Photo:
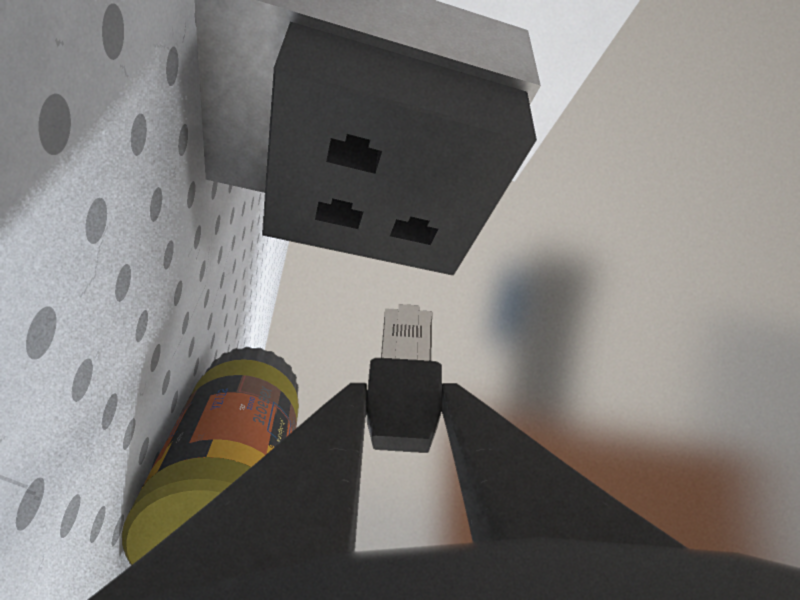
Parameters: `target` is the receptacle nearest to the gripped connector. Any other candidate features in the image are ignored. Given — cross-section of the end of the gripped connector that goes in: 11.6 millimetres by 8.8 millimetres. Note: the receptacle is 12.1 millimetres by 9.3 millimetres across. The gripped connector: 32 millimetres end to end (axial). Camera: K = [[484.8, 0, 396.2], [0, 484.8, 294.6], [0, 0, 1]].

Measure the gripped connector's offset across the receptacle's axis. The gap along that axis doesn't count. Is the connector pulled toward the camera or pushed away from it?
pushed
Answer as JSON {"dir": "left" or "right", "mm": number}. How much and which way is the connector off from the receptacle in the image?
{"dir": "left", "mm": 0.7}
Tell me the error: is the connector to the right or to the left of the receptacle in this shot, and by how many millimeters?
To the left, 0.7 millimeters
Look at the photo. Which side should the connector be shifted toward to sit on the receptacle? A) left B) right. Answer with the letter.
B
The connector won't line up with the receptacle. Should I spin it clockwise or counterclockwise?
Spin it 14° clockwise.
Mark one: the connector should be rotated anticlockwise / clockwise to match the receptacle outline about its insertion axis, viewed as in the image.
clockwise
